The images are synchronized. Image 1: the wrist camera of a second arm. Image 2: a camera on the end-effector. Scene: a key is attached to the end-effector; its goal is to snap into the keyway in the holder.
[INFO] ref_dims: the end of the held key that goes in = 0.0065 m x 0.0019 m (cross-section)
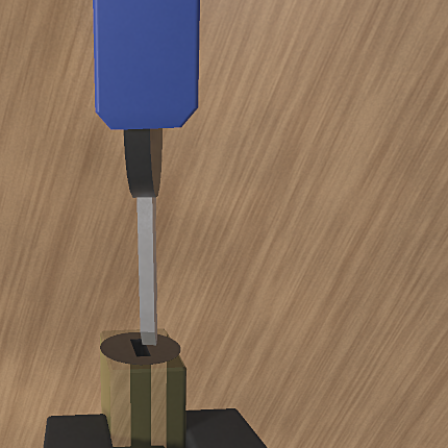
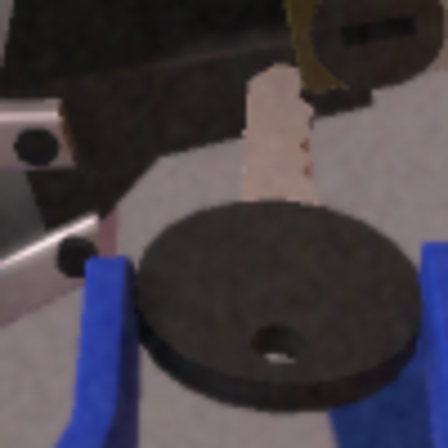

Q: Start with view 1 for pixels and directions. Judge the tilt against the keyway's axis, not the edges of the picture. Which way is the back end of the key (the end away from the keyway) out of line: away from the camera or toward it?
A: Toward it
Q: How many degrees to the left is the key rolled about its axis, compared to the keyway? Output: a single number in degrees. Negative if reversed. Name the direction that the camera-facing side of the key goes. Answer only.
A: 15
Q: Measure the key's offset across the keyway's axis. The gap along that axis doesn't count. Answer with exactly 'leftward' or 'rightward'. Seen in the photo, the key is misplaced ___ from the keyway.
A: rightward
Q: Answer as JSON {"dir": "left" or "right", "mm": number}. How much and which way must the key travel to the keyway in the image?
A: {"dir": "left", "mm": 1}
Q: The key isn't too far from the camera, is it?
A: No, it isn't.
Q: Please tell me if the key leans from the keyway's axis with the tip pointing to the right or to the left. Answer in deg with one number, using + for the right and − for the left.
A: 1
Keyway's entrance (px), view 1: (140,347)
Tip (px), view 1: (149,341)
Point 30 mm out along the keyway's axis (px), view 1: (139,155)
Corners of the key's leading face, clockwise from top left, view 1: (143,338), (157,339), (156,345), (142,344)
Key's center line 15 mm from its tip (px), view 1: (147,239)
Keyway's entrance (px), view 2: (378,30)
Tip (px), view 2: (285,75)
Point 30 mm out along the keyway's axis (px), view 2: (407,233)
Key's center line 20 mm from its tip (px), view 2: (281,207)
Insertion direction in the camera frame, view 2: [-0.04, -0.66, 0.75]
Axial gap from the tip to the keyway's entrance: 5 mm
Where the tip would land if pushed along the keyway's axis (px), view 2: (283,47)
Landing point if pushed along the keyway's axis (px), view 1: (149,372)
